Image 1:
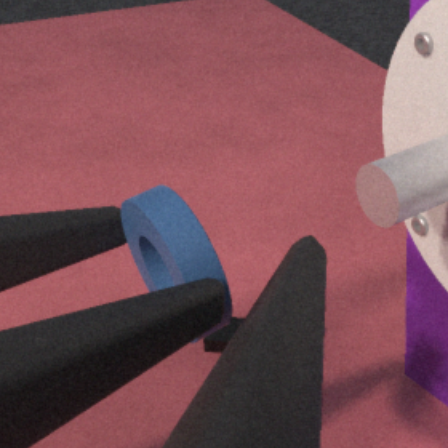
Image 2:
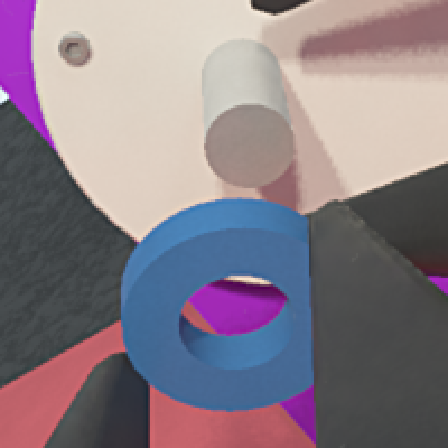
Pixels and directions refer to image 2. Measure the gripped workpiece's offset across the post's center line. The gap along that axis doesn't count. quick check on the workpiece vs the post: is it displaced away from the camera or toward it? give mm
away from the camera, 3.2 mm

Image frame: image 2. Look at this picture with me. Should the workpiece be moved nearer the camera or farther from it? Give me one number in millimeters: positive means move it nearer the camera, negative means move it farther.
+3.2 mm

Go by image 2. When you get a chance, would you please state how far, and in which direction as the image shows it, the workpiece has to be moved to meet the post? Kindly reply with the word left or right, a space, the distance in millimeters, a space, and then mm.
right 4.5 mm

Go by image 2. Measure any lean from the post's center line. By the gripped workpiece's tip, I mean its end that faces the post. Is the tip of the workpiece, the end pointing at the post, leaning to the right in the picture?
No

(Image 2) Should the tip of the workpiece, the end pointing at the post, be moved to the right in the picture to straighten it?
Yes

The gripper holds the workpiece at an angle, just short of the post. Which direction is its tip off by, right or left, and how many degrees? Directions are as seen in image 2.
Left, 2 degrees

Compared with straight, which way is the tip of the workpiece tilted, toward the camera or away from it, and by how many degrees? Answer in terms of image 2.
Toward the camera, 8°

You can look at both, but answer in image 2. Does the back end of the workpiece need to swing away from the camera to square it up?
No

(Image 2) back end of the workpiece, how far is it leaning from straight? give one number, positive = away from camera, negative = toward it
+8°
